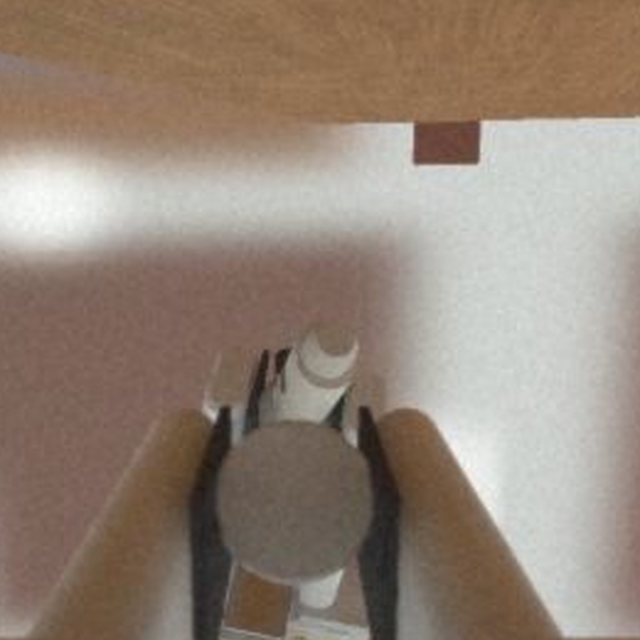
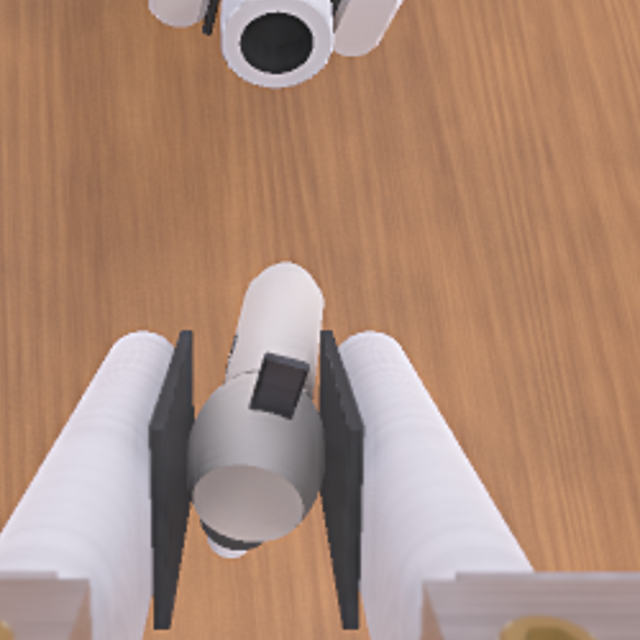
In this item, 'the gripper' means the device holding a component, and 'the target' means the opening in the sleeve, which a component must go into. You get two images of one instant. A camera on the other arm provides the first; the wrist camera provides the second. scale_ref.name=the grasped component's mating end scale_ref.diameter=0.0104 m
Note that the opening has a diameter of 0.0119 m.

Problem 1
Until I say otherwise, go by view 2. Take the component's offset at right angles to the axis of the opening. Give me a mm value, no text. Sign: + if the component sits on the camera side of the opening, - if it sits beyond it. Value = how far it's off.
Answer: -30
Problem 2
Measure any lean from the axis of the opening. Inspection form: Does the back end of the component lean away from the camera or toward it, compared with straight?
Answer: The back end leans 17.6° toward the camera.
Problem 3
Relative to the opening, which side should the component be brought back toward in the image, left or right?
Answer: Left
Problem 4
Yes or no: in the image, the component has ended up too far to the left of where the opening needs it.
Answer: No
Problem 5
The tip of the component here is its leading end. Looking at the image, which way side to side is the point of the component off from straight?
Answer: Right
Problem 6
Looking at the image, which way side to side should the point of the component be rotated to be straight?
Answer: Left
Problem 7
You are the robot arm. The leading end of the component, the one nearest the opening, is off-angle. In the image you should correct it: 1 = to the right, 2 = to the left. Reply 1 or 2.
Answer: 2
